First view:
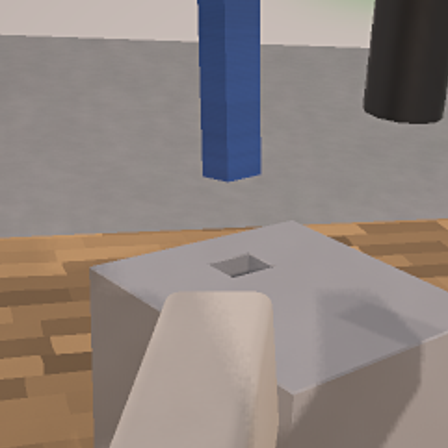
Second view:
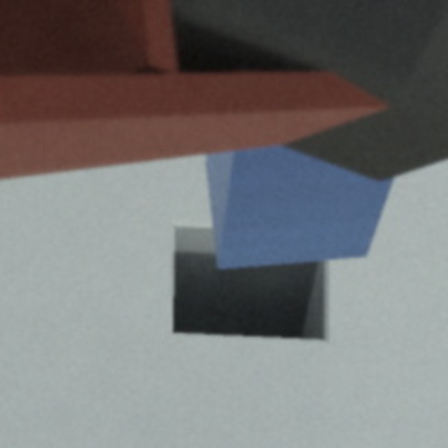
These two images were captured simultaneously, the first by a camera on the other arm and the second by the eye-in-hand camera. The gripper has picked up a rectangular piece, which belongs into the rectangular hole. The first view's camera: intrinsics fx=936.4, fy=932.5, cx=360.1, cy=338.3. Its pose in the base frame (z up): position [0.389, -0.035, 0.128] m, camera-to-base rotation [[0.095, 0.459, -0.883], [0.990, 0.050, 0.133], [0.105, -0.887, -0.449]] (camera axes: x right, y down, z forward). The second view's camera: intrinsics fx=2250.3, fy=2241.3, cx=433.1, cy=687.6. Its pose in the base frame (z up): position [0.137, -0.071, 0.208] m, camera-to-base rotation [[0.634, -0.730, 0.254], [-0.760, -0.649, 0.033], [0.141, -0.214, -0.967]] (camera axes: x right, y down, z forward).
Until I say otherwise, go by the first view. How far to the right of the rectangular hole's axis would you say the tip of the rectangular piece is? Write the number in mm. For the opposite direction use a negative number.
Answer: -2.9

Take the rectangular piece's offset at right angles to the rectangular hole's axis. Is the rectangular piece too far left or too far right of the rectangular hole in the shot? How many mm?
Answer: Left, 2.9 mm

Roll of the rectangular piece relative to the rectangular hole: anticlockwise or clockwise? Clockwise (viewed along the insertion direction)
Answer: anticlockwise

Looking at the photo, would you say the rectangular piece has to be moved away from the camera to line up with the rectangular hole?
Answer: No

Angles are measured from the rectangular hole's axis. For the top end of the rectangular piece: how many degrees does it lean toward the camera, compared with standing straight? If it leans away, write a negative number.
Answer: -5°

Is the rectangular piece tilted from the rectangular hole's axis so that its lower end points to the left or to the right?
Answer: right

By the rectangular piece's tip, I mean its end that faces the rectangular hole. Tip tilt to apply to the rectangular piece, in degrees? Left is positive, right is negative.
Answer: +4°

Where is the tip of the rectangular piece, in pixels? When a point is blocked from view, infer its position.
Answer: [232, 175]

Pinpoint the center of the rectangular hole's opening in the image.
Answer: [241, 264]

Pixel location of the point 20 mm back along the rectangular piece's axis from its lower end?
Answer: [230, 79]

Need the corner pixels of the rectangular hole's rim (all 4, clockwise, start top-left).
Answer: [208, 263], [248, 253], [274, 266], [233, 277]

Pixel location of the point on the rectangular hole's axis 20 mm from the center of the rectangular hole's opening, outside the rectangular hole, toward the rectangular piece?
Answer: [245, 178]

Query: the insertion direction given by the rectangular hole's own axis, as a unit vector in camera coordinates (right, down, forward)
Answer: [-0.11, 0.89, 0.45]

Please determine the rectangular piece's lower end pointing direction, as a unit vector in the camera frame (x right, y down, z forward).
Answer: [-0.04, 0.92, 0.38]

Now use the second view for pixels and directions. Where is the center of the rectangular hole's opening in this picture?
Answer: [249, 281]

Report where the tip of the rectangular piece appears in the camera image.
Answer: [286, 210]

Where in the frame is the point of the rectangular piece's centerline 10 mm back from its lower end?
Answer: [297, 160]

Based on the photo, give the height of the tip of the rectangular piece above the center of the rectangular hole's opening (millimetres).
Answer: 19.8

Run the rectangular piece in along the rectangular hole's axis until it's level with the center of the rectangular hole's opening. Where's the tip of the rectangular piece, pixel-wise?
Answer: [266, 319]

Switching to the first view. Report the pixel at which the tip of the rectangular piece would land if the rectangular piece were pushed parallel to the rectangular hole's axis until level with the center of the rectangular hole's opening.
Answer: [228, 261]
